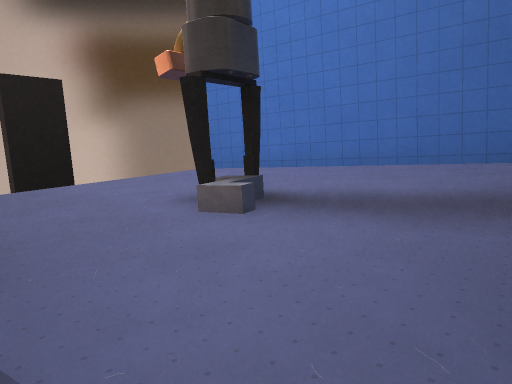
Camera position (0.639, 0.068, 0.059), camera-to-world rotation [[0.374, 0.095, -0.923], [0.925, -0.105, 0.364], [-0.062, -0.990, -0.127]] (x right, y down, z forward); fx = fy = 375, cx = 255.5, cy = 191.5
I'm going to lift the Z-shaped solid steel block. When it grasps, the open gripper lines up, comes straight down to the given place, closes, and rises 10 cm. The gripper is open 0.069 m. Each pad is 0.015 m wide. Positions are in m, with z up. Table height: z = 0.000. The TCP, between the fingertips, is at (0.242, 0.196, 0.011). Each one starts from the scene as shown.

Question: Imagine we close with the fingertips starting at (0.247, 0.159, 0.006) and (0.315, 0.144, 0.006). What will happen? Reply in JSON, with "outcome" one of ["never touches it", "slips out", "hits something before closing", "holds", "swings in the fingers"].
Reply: {"outcome": "slips out"}

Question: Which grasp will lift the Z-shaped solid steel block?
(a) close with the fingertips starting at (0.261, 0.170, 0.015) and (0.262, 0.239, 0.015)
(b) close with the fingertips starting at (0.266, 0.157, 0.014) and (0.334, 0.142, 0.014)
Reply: (a)

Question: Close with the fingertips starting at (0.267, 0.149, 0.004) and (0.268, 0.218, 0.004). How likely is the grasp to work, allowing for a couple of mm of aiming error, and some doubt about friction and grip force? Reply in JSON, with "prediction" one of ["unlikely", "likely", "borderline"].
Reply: {"prediction": "unlikely"}

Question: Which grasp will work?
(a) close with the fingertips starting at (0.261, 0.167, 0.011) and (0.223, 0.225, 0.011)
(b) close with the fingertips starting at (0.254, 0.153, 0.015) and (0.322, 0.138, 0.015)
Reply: (a)

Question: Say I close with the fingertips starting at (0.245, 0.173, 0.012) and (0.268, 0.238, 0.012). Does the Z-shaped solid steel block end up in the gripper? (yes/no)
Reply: yes

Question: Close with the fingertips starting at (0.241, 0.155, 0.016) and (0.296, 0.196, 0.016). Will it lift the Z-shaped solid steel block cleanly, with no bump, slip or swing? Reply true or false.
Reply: true

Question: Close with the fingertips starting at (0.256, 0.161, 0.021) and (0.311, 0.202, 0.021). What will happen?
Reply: It's held firmly, and lifts cleanly.
